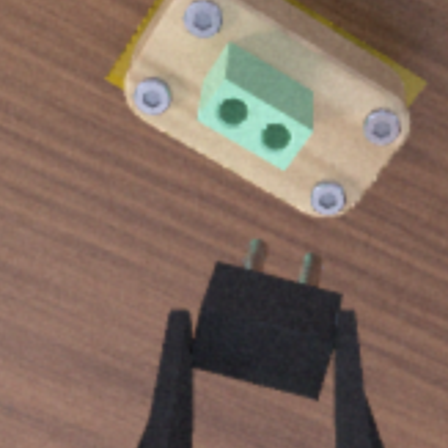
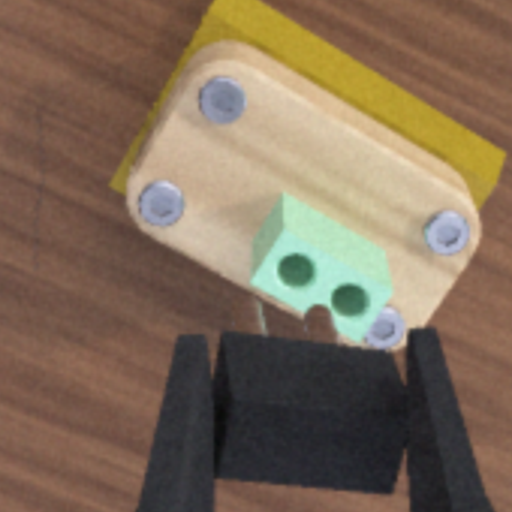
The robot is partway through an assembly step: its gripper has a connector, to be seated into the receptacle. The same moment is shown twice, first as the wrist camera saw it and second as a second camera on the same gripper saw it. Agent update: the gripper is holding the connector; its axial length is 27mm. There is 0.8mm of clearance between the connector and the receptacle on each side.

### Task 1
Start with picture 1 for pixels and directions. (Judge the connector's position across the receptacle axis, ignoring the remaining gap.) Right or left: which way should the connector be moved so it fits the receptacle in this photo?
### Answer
left
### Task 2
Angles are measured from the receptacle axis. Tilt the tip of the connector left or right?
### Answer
Left
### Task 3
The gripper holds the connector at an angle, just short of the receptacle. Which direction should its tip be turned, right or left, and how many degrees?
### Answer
Left, 6 degrees
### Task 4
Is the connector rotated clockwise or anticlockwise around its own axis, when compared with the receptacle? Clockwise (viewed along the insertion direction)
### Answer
Anticlockwise
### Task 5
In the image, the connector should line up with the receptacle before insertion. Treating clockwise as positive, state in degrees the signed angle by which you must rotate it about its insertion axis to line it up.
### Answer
+20°
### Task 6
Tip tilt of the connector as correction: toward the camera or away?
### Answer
As correction, the tip should be tilted 4° toward the camera.
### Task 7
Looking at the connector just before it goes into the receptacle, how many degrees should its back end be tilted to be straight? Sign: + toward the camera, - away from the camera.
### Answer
-4°
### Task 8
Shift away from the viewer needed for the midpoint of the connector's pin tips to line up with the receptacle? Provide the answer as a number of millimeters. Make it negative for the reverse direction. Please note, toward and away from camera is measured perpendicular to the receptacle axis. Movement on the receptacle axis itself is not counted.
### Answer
-8
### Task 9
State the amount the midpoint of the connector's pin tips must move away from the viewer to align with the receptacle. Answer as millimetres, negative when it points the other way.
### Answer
-8
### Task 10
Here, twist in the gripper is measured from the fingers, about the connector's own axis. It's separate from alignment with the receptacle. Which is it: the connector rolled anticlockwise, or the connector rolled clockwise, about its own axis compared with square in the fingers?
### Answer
Clockwise
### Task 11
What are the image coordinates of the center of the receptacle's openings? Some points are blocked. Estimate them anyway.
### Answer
(255, 125)
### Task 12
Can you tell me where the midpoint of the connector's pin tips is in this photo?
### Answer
(284, 255)
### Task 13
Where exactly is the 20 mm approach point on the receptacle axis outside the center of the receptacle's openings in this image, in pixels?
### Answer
(250, 186)
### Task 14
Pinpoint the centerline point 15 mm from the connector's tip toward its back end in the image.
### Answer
(272, 306)
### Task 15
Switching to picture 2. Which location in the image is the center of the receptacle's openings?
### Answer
(322, 287)
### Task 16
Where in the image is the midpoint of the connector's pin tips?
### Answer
(282, 312)
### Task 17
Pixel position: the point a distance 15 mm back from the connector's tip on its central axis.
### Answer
(298, 381)
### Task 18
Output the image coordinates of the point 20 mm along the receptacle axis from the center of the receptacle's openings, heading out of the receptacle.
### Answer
(327, 351)
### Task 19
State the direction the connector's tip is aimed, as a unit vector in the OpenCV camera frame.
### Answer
[-0.16, -0.49, 0.86]
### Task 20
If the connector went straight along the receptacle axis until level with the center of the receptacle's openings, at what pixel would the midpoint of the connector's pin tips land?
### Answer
(280, 230)
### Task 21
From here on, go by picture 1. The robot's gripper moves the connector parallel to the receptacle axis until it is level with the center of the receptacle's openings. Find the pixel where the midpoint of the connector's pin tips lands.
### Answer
(286, 169)
